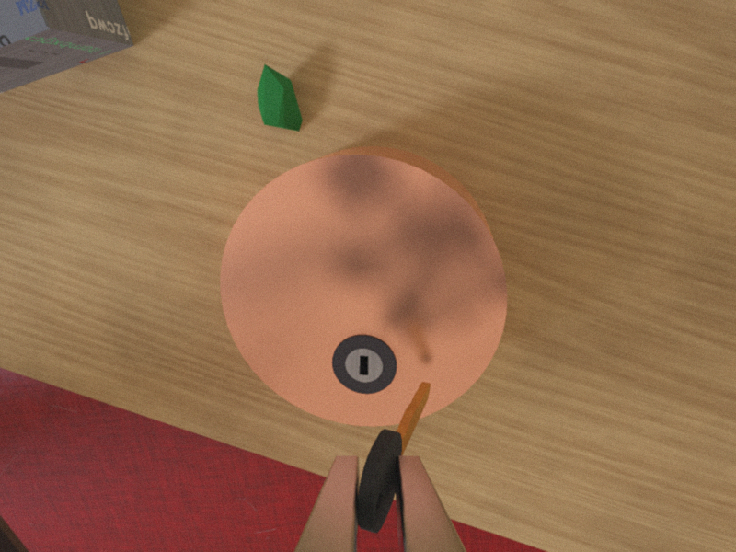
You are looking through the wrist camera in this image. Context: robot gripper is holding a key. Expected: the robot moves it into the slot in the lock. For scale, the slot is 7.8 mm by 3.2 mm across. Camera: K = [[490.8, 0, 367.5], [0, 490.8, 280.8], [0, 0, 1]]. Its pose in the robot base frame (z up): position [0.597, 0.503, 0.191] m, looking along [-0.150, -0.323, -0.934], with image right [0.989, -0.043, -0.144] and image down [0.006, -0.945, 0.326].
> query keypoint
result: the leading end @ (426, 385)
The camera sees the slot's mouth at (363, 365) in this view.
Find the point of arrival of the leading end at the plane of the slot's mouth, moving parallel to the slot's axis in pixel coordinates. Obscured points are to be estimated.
(427, 372)
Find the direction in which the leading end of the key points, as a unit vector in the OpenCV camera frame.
[0.36, -0.35, 0.87]
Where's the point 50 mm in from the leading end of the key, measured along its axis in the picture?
(374, 493)
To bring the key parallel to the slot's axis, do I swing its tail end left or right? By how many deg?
right, 12 degrees
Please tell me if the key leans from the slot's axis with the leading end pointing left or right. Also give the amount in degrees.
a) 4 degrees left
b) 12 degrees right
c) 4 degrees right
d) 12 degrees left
b
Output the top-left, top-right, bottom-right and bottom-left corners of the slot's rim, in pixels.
(359, 355), (368, 356), (368, 375), (359, 374)
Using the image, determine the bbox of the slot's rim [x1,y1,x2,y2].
[359, 355, 368, 375]
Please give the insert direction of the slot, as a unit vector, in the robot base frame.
[0.00, 0.00, -1.00]
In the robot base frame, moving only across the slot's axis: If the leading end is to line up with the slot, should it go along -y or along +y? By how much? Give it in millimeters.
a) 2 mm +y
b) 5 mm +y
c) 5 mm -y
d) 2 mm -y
a
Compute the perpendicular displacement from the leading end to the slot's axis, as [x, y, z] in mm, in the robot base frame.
[-22.3, 2.1, 0.0]
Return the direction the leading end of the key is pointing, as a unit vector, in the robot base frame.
[0.22, 0.03, -0.97]
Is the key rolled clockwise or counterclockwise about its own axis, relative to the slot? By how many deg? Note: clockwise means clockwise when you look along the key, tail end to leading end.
0 degrees
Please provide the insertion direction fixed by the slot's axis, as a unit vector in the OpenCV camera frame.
[0.14, -0.33, 0.93]
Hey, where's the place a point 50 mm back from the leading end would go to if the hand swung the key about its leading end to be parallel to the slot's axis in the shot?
(419, 494)
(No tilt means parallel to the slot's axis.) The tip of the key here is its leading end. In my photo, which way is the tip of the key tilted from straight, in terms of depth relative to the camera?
Toward the camera
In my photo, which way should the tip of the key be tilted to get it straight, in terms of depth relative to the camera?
Away from the camera
